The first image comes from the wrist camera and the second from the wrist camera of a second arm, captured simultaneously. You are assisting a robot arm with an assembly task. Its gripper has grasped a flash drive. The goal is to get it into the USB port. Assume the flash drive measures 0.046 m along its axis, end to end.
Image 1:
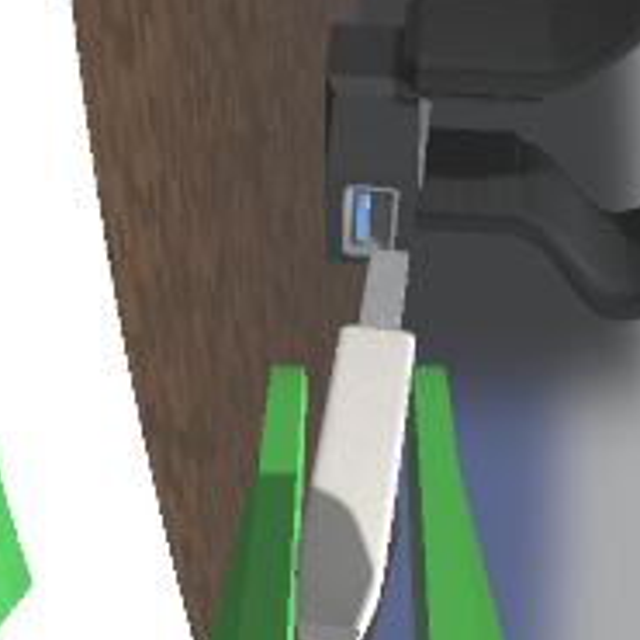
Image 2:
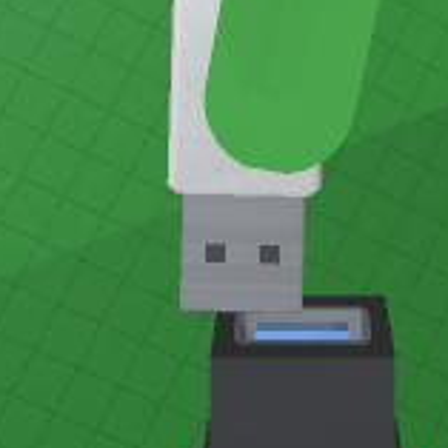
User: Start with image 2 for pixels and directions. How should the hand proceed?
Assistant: Tilt the flash drive's tail end 4° nearer to the camera, pivoting on its tip. Move the flash drive 6 mm to the right and 2 mm further from the camera. Then push it straight in.
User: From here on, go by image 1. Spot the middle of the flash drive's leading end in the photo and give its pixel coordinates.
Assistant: (387, 277)
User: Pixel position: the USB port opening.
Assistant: (369, 223)
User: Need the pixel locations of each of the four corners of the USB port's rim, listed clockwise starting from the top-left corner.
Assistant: (348, 188), (394, 191), (388, 254), (346, 251)
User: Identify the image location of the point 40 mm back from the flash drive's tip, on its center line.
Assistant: (337, 584)
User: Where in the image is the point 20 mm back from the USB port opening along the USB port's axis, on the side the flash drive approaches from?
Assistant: (358, 365)
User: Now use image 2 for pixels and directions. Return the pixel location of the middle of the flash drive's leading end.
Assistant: (242, 302)
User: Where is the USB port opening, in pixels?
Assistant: (302, 324)
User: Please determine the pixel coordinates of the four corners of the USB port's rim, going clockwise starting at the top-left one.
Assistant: (242, 309), (362, 309), (366, 340), (238, 340)
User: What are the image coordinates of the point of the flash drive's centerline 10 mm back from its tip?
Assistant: (245, 200)
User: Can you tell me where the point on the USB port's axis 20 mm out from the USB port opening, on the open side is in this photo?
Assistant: (302, 133)
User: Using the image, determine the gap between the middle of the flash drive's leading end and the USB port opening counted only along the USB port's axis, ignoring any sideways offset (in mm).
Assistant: 4 mm
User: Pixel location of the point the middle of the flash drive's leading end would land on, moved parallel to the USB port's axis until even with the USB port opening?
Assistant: (242, 340)
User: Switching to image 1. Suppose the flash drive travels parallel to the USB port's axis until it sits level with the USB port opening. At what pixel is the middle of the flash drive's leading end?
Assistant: (389, 252)
